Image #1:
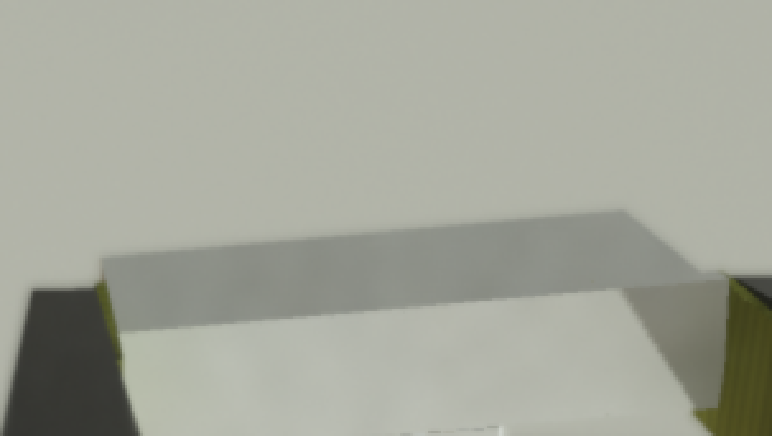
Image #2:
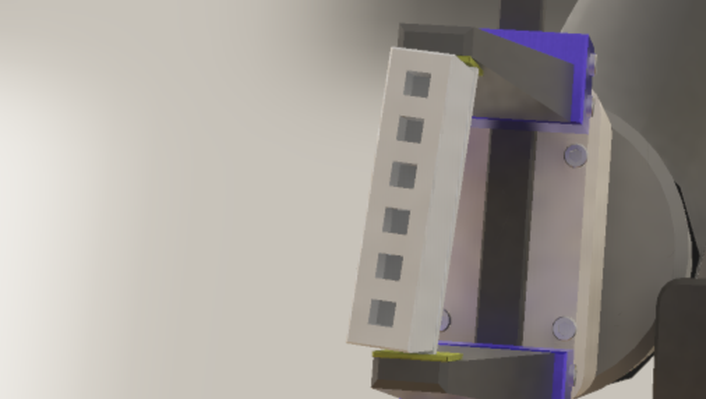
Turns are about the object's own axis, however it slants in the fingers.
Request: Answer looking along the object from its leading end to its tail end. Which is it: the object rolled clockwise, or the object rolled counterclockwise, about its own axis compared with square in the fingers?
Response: Clockwise
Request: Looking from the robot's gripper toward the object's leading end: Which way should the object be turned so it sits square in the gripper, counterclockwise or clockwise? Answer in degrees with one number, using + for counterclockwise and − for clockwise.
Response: -4.4
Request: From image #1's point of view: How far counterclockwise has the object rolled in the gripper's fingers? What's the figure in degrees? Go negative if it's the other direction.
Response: +4.4
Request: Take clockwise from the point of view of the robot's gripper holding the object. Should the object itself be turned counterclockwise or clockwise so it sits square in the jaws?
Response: Clockwise
